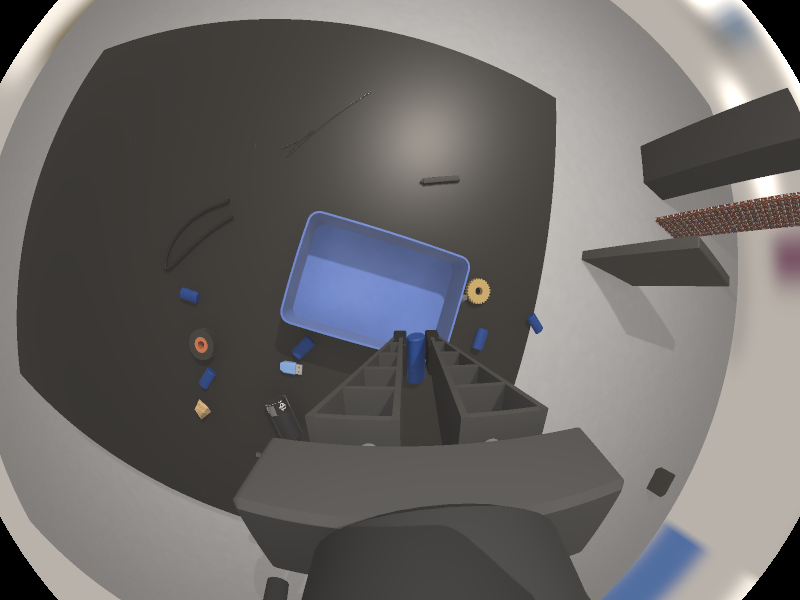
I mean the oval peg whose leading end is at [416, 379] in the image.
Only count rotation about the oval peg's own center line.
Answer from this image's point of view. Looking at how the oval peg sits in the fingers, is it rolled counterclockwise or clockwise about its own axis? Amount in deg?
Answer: clockwise, 19°

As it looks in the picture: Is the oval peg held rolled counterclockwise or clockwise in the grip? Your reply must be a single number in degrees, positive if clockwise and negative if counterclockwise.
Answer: 19

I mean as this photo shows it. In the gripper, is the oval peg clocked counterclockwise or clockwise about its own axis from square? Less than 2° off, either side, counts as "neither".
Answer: clockwise
